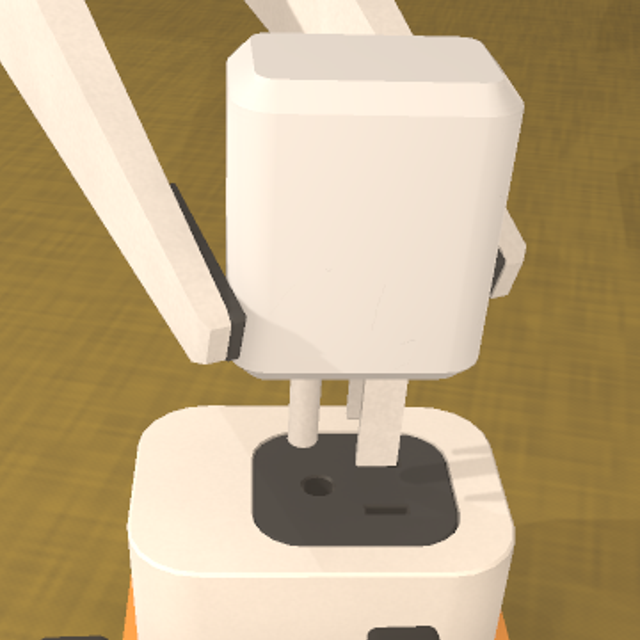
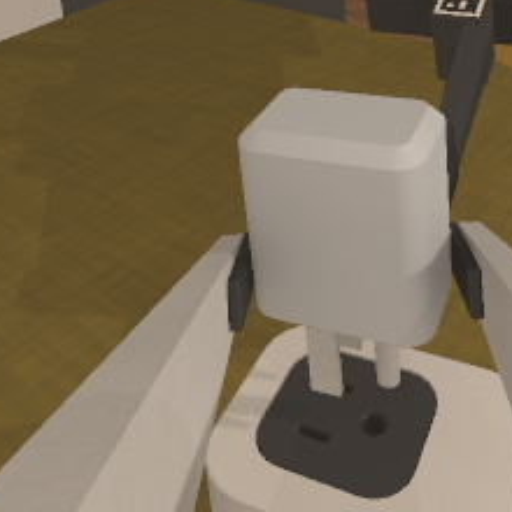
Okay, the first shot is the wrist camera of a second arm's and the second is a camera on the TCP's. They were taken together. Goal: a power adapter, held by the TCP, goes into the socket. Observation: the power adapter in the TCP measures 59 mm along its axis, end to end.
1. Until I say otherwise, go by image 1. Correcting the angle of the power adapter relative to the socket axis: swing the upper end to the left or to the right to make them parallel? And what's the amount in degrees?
Left, 1°

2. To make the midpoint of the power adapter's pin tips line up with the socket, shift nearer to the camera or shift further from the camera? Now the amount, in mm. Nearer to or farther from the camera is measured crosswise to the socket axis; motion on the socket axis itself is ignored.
Further, 2.0 mm

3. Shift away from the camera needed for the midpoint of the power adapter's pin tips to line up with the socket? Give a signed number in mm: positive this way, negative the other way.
2.0

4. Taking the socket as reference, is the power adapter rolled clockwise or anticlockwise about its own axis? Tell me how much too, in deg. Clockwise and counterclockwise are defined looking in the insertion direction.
Anticlockwise, 2°
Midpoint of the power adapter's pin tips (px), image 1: [338, 441]
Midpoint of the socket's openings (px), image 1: [352, 485]
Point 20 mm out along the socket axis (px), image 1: [361, 383]
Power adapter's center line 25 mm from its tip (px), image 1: [351, 301]
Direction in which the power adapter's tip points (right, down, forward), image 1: [-0.04, 0.75, 0.66]
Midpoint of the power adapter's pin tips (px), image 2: [361, 374]
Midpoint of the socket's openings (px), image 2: [347, 415]
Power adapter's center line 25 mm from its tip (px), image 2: [353, 270]
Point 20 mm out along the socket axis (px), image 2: [341, 337]
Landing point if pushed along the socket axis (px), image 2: [364, 413]
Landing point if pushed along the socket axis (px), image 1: [335, 491]
